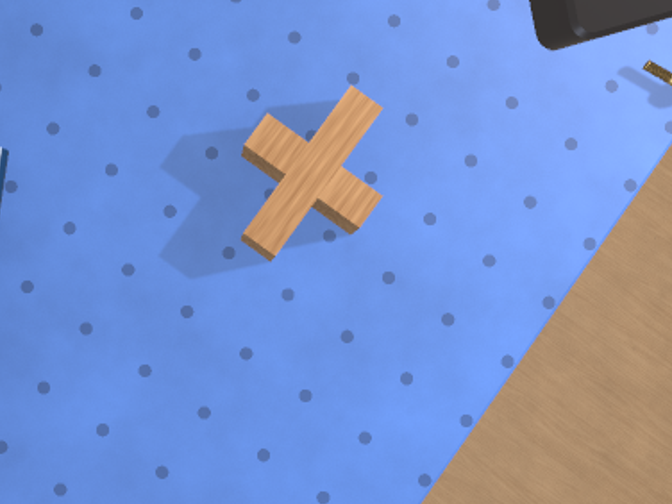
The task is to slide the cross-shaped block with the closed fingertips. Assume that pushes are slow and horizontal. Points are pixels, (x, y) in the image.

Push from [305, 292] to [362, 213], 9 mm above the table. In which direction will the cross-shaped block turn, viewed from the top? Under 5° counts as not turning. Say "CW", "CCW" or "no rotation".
CCW
